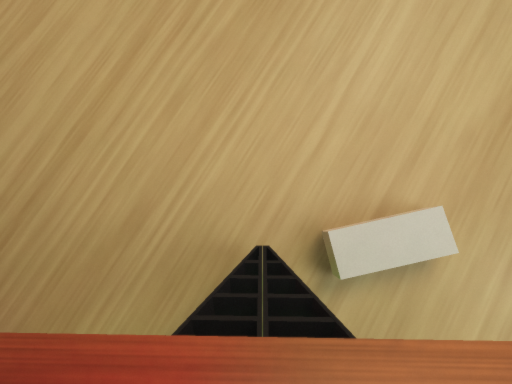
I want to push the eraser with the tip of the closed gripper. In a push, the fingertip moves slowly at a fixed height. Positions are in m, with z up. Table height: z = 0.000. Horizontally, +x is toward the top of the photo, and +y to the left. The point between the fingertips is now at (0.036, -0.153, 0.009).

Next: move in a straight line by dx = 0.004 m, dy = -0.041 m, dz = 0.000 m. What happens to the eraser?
It slides along with almost no turn.

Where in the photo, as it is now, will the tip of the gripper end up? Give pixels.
(343, 246)

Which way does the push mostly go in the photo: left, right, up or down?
right

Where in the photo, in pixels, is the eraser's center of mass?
(385, 241)

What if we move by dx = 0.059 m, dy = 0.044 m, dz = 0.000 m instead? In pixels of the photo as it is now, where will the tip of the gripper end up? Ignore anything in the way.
(182, 143)

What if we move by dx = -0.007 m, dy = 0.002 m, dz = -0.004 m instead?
(257, 267)
